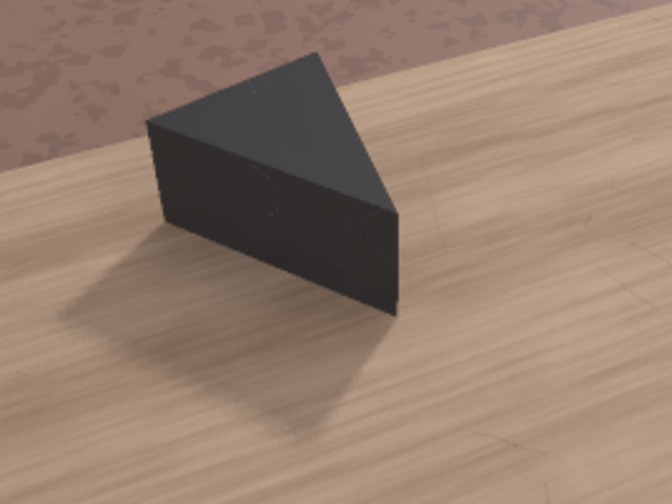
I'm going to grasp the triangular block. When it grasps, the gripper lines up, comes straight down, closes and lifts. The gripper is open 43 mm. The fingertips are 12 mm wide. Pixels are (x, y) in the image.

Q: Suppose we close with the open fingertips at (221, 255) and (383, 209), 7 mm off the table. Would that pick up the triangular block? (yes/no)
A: yes
